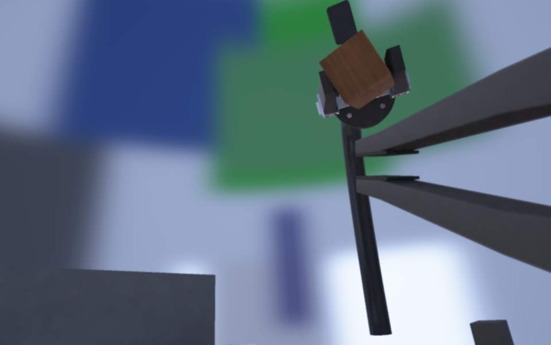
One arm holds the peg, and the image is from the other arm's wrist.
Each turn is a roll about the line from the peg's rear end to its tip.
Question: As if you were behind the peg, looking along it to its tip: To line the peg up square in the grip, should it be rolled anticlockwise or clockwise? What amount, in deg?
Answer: Anticlockwise, 17.4°
